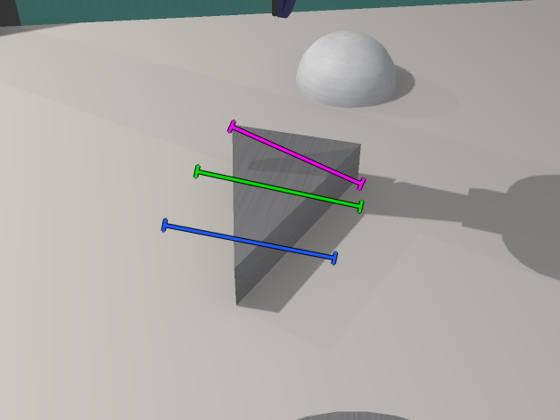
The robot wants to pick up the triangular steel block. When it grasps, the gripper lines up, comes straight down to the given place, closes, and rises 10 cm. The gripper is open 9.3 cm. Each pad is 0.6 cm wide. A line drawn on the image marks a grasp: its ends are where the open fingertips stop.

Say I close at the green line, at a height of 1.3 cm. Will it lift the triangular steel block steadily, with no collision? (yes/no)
yes
